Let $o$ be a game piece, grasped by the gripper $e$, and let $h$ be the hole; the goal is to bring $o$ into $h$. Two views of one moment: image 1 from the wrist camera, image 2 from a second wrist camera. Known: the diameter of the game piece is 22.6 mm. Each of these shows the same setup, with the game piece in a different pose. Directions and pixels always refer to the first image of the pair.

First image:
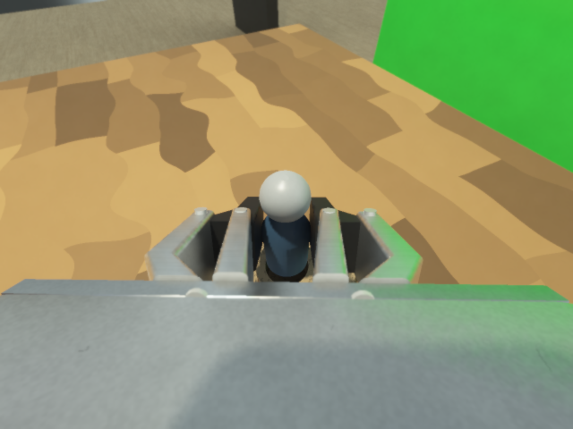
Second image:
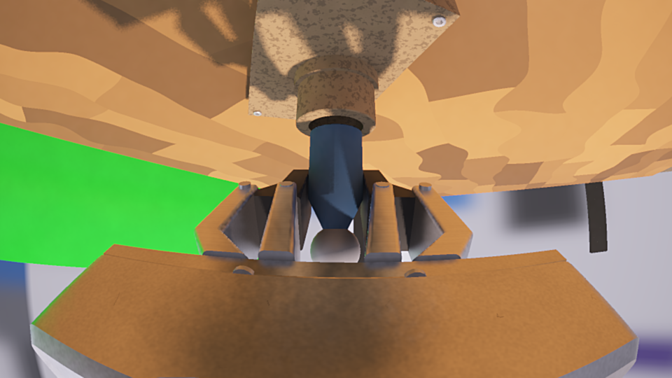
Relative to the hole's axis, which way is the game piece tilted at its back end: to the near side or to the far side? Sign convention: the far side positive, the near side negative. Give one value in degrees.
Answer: 0

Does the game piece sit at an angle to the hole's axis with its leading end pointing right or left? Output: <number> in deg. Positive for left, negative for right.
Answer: 0
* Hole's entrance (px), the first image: (286, 265)

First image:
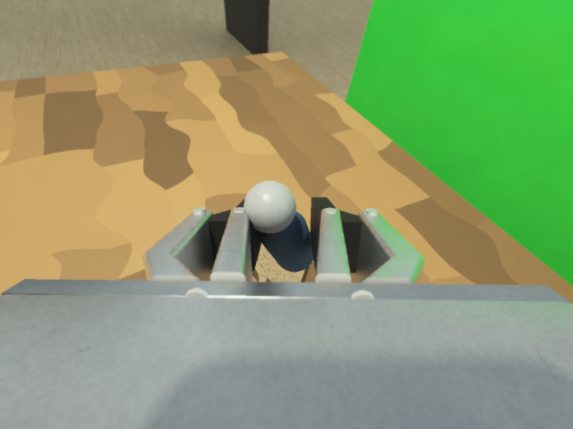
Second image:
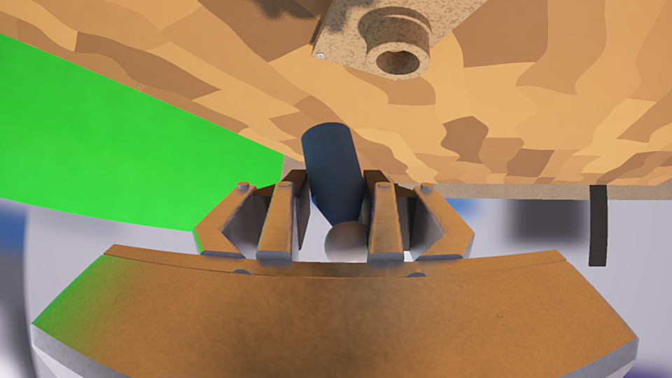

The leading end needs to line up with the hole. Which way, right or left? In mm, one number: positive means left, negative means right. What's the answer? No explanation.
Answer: 32.0

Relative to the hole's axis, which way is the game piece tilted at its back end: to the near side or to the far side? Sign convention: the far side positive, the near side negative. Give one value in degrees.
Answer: -9

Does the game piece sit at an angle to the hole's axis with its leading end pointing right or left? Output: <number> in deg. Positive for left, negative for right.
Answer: -18
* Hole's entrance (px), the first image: (242, 279)

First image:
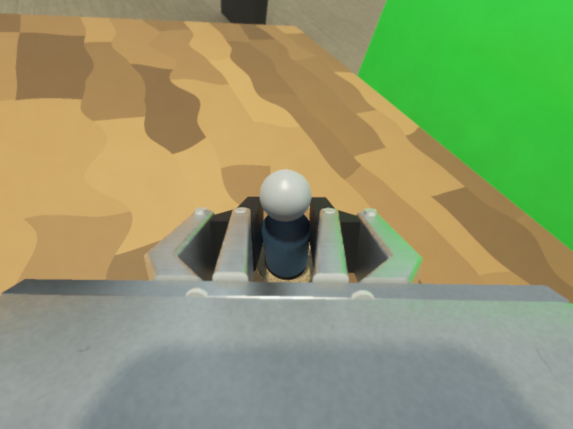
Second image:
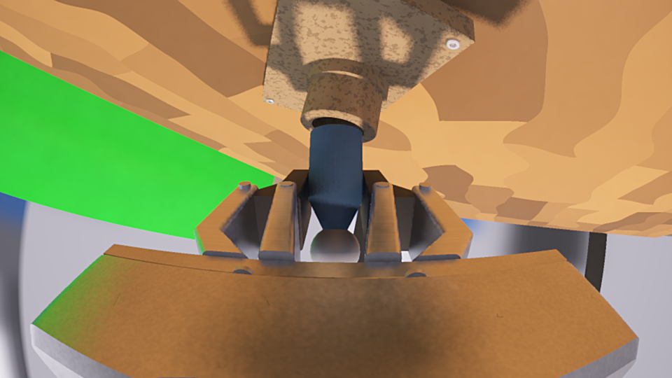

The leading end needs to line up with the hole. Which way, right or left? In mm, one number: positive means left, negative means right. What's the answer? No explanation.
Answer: 0.2

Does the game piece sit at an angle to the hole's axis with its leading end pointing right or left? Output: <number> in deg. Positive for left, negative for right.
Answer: -11
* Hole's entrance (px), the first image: (285, 260)

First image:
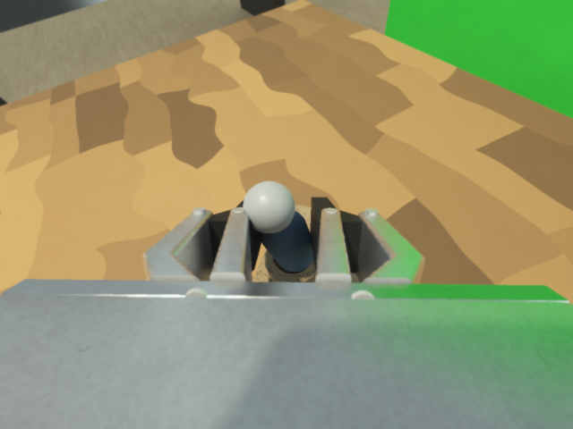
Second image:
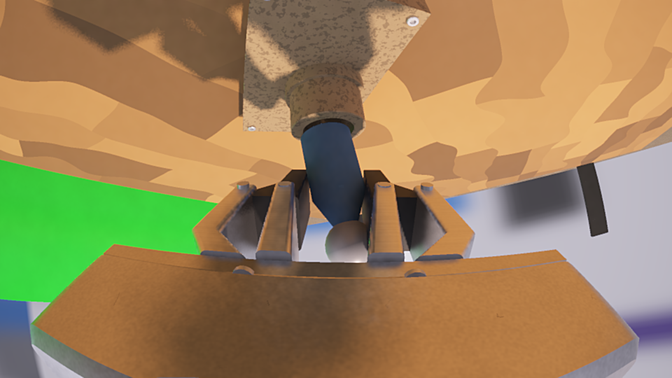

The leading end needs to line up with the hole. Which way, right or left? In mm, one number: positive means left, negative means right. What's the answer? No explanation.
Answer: 1.8

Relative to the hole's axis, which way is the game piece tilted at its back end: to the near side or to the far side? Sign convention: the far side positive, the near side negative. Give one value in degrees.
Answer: -3

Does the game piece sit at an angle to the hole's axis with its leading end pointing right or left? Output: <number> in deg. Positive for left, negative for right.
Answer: -8
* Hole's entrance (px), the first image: (293, 254)
